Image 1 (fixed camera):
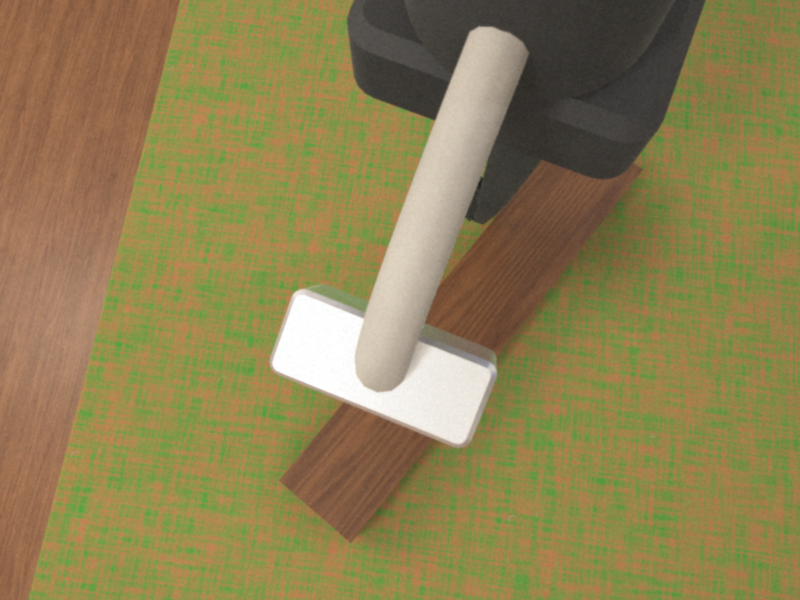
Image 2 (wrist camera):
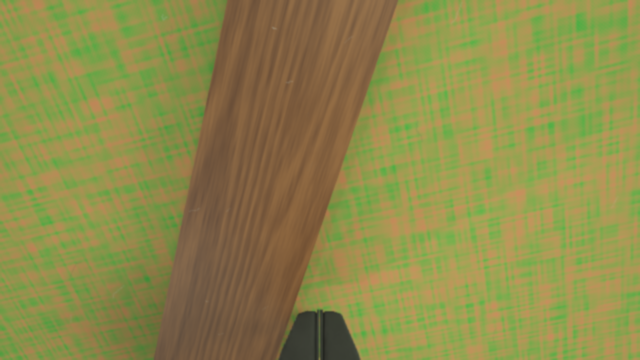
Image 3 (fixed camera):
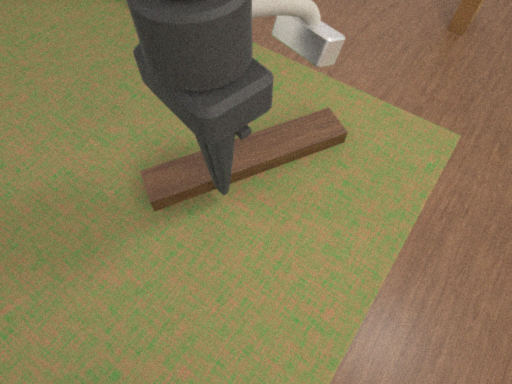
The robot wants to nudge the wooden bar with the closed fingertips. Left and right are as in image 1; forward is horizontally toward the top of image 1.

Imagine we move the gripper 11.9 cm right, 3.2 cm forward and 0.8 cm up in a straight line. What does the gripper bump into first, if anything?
The wooden bar
